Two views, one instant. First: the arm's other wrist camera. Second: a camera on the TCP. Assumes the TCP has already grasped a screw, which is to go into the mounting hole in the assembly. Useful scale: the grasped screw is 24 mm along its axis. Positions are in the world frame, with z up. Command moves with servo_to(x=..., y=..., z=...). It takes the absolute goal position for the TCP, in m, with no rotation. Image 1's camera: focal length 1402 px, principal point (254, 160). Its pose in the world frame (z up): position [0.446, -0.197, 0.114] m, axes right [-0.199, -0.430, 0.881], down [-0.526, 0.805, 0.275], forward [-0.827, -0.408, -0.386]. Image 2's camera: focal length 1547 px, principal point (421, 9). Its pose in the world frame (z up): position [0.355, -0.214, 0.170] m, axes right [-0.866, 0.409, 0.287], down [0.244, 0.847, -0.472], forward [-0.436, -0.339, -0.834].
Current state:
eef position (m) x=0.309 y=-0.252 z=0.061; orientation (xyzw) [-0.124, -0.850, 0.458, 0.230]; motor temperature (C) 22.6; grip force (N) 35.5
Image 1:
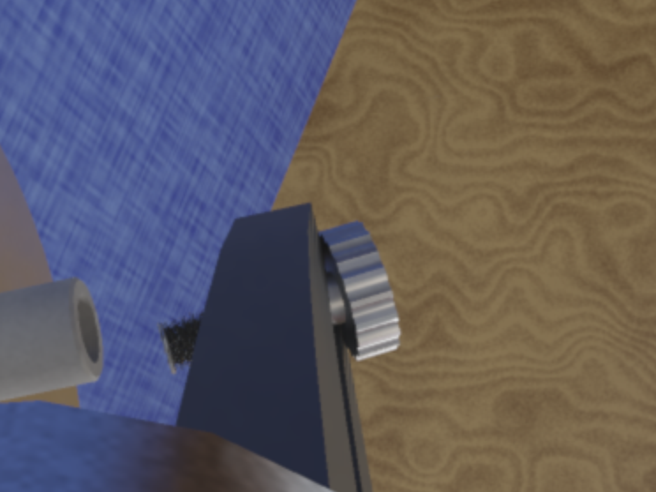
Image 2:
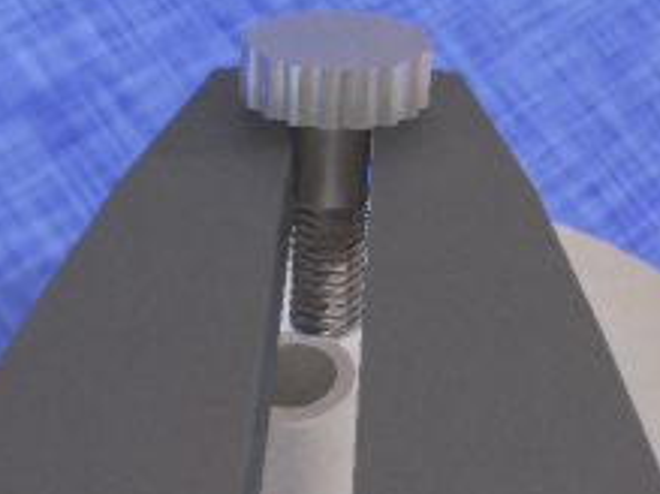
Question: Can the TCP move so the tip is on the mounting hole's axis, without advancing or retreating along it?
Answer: servo_to(x=0.311, y=-0.255, z=0.059)
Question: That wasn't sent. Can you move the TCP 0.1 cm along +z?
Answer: servo_to(x=0.309, y=-0.252, z=0.062)
